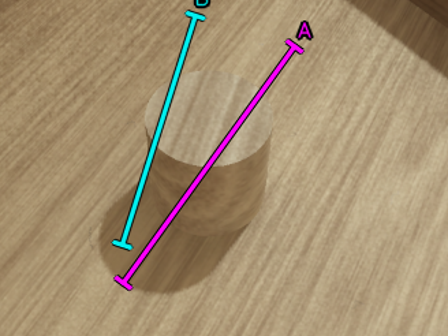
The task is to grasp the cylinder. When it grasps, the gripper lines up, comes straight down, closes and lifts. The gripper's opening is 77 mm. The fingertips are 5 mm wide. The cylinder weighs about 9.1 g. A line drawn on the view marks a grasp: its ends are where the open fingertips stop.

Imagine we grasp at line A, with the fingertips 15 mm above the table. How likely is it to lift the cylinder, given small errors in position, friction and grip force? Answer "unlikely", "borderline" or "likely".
likely
